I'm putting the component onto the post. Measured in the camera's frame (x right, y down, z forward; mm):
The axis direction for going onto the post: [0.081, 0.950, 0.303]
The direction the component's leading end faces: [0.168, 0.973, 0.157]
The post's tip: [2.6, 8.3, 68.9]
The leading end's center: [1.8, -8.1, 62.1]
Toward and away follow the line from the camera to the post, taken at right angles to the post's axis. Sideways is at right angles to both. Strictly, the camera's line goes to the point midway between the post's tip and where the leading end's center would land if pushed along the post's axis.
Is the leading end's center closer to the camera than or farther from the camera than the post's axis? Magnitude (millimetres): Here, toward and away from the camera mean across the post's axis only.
1.5 mm closer

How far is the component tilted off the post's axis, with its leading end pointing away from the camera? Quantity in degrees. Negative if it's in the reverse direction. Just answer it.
-8

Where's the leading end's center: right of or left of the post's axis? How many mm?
0.6 mm right

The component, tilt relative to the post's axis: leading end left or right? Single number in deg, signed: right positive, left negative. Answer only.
+5
